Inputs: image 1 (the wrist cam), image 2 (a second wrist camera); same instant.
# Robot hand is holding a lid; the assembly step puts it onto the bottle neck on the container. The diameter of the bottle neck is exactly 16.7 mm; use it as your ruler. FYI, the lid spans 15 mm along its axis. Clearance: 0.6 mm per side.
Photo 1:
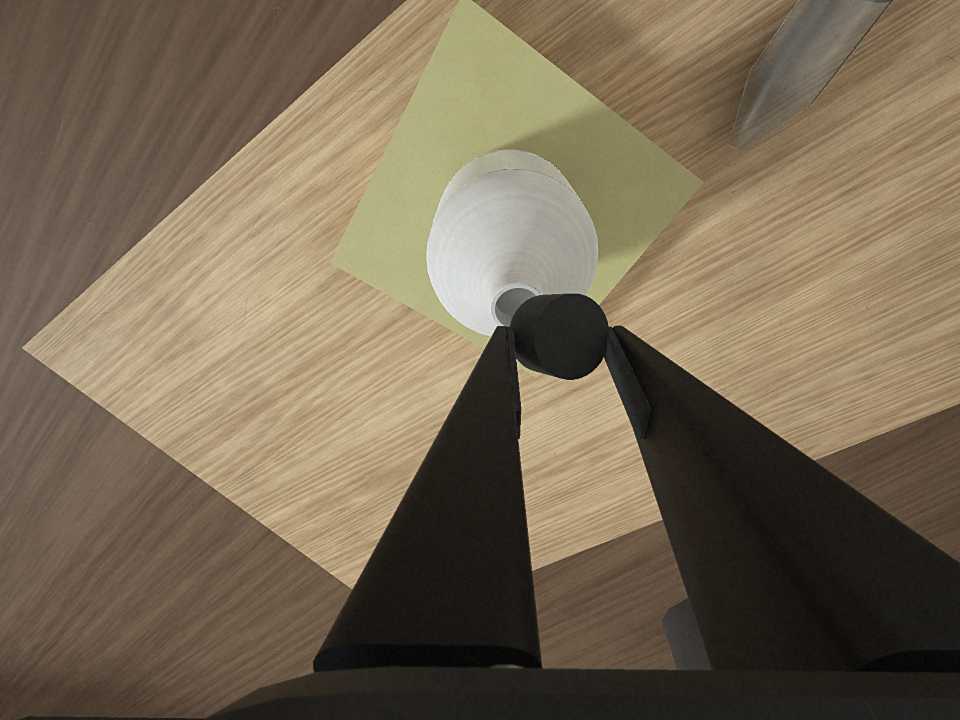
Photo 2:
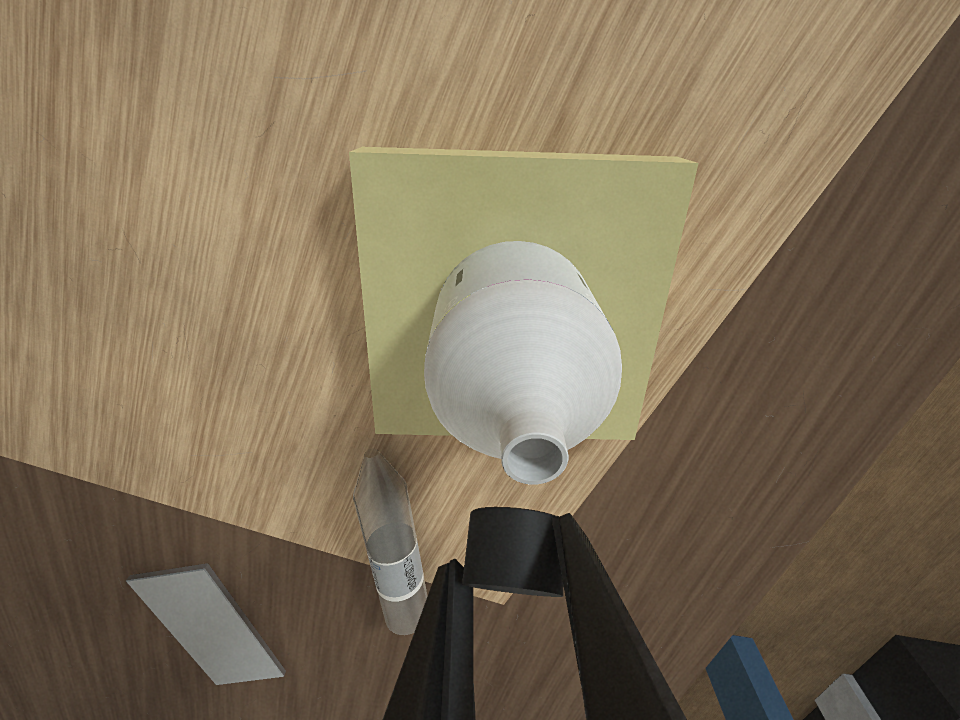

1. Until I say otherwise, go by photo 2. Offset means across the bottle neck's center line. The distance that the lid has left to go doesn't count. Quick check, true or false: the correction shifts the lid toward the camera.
True

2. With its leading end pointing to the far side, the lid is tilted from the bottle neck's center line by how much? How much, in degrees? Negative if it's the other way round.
-32

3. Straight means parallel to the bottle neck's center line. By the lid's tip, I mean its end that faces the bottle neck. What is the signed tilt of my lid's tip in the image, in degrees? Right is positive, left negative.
10°

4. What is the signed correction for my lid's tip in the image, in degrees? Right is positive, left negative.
-10°

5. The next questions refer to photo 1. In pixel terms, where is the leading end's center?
[543, 333]

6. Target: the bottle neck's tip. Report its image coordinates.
[517, 309]

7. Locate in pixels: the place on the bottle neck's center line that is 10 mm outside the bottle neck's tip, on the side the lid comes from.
[519, 324]

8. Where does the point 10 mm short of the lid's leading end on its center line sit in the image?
[562, 335]

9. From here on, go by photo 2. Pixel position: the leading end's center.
[517, 517]

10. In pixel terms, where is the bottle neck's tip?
[534, 460]

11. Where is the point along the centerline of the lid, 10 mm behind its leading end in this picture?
[513, 565]

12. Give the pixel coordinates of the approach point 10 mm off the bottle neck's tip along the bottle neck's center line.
[539, 489]

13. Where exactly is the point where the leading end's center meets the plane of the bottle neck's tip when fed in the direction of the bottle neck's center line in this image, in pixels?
[513, 470]

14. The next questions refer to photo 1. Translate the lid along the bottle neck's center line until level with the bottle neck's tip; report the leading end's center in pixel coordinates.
[538, 308]
